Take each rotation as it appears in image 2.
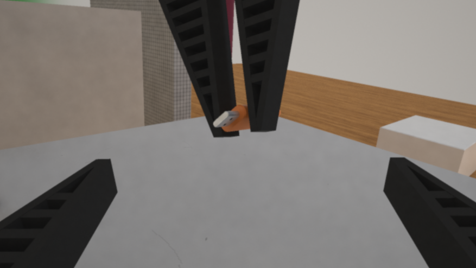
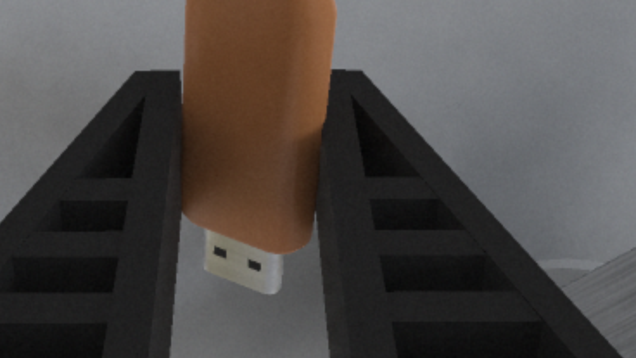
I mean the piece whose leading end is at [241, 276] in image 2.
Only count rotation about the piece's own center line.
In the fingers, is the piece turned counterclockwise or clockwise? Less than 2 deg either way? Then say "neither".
clockwise
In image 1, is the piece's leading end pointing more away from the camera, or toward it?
toward
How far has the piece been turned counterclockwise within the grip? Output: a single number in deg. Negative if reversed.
-26.1
